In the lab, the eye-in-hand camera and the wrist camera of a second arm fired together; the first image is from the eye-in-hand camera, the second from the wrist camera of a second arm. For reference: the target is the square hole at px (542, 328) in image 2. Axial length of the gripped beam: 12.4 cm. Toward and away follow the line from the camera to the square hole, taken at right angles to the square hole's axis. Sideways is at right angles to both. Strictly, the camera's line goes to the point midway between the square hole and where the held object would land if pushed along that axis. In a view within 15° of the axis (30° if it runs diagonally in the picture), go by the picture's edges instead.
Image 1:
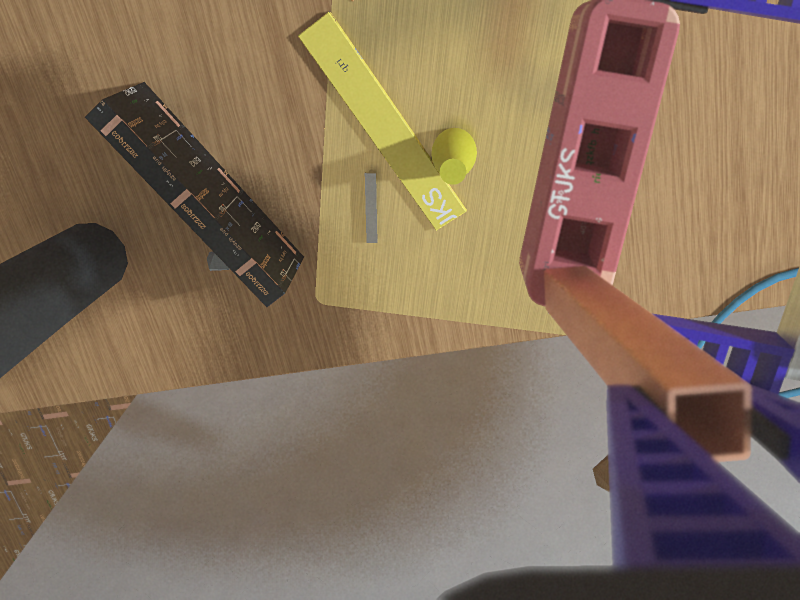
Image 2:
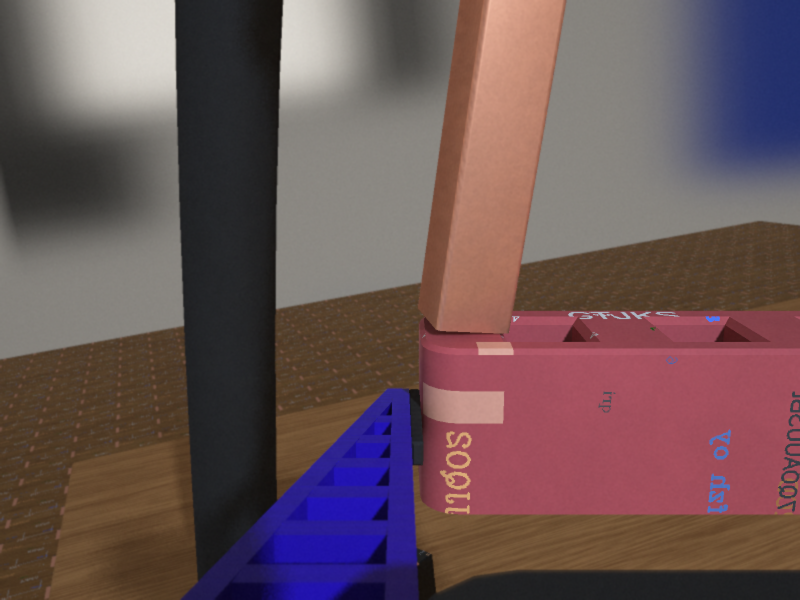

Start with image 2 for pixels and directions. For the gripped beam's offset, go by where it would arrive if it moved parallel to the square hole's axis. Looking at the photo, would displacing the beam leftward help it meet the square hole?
No
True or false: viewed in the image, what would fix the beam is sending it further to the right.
True
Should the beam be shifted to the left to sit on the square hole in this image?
No
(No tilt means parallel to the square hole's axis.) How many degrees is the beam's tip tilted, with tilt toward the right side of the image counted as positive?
-7°
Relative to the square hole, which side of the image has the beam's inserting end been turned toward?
Left
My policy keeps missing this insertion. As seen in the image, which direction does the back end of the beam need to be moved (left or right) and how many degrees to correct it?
Left, 7 degrees
